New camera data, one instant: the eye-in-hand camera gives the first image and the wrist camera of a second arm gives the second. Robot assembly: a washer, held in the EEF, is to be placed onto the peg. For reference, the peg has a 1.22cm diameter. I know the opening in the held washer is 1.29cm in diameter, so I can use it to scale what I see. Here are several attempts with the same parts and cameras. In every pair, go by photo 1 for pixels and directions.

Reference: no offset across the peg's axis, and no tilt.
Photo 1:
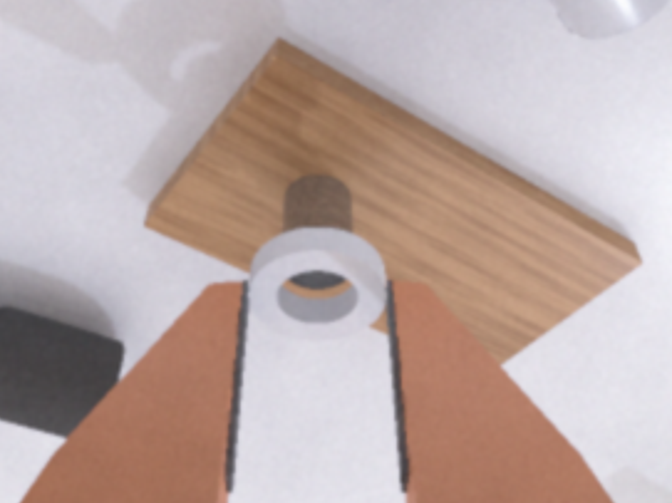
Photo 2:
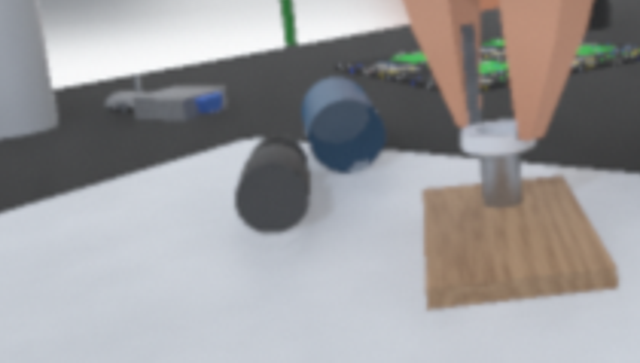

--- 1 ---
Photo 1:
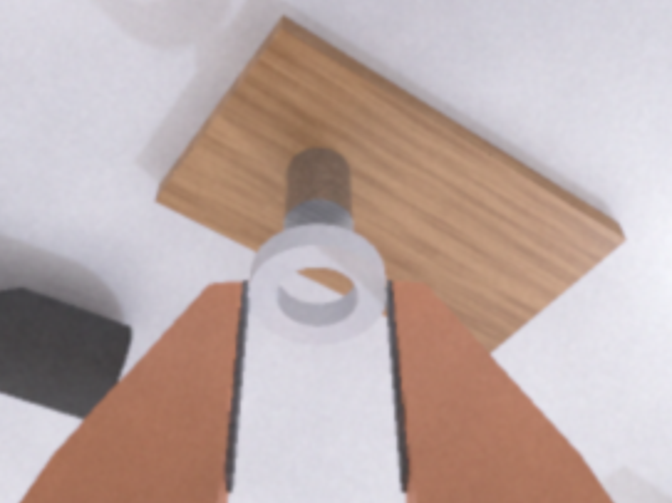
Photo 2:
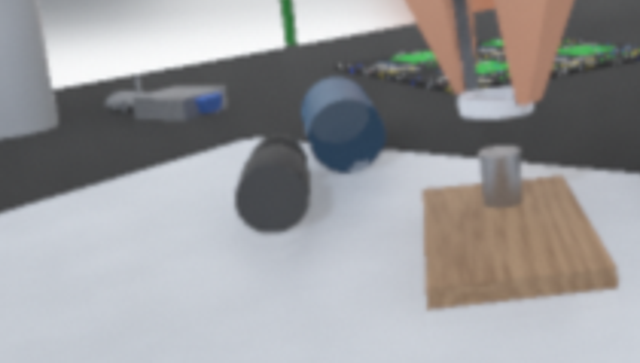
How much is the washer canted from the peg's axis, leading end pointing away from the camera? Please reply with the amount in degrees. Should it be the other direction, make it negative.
1

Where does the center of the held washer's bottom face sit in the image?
(317, 274)

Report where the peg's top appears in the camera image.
(318, 226)
